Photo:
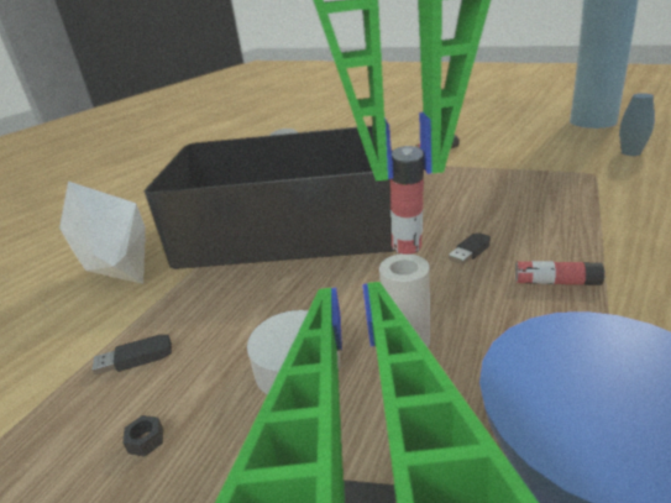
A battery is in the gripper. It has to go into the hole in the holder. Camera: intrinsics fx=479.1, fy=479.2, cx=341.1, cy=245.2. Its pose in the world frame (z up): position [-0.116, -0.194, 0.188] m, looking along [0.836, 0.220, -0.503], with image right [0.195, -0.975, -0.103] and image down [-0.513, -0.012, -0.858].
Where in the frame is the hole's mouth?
(404, 266)

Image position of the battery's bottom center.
(406, 245)

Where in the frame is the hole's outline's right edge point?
(418, 266)

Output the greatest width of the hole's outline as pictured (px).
29 px

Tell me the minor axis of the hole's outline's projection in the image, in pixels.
16 px

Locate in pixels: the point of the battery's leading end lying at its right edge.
(421, 245)

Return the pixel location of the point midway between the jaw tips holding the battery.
(407, 171)

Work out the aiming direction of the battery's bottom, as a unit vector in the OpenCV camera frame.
[0.08, 0.77, 0.63]

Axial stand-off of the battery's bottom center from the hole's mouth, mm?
18.5 mm

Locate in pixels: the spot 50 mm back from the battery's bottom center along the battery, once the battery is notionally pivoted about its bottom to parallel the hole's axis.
(402, 145)

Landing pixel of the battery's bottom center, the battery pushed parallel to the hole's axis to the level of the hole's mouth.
(408, 277)

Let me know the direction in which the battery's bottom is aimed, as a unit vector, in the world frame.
[0.15, 0.05, -0.99]

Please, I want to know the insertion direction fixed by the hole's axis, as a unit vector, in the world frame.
[0.00, 0.00, -1.00]

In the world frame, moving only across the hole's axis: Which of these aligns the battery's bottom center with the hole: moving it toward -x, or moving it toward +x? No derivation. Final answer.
+x

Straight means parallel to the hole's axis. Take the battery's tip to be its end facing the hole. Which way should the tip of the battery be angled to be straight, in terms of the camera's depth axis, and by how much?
Toward the camera, 9°

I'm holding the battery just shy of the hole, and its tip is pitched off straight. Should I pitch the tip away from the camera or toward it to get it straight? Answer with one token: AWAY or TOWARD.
TOWARD

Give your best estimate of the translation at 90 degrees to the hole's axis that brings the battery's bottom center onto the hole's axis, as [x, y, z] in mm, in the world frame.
[9.6, 2.8, 0.0]

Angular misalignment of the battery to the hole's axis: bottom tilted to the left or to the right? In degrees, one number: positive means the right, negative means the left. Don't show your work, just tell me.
-2

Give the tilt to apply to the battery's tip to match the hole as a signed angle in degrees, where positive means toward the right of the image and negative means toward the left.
+2°

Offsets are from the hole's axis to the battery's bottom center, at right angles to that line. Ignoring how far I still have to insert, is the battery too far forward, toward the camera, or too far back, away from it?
It's too far forward.

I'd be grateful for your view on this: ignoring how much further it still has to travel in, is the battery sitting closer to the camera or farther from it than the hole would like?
closer
